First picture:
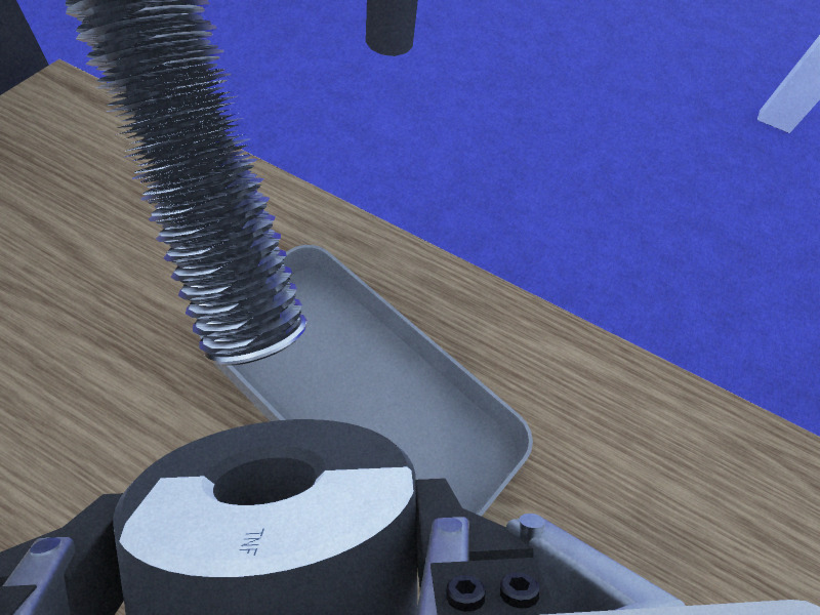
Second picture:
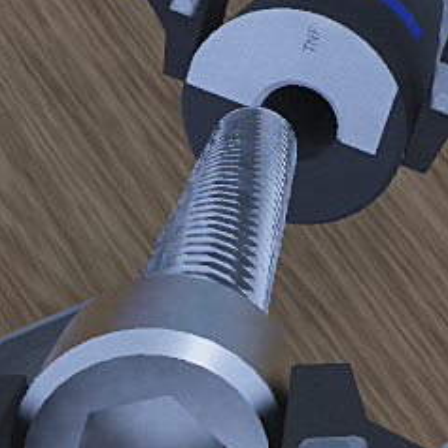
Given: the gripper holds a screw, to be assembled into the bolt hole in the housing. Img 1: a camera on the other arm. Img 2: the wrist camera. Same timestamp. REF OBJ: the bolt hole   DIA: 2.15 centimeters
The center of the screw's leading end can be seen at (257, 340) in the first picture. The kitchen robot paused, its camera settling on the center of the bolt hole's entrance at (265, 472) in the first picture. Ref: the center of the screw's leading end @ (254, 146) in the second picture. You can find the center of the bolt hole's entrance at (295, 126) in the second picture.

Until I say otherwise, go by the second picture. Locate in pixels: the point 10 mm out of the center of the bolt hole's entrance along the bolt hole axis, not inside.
(283, 141)
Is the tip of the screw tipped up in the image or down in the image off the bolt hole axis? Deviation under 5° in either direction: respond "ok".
Down
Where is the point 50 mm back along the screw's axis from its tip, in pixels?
(226, 230)
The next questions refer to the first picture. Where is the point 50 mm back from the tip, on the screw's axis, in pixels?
(156, 53)
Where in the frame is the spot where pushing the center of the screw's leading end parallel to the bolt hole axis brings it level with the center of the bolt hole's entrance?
(269, 491)
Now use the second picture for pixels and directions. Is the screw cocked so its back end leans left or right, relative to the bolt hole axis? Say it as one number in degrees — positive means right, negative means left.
14
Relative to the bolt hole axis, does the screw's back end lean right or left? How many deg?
Right, 14°
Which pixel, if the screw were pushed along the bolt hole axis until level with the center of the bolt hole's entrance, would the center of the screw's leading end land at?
(295, 96)
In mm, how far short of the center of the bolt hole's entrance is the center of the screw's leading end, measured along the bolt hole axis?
31.1 mm
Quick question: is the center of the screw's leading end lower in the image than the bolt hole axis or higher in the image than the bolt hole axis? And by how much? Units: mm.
Higher, 8.3 mm
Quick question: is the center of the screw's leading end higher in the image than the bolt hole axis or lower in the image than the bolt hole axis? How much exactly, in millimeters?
Higher, 8.3 mm
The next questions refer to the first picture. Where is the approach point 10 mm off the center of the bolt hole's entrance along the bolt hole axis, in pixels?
(261, 428)
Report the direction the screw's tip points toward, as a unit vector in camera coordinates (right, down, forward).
[0.20, 0.90, 0.39]
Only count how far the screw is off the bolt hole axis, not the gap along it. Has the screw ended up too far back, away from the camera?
No
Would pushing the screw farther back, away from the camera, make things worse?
No
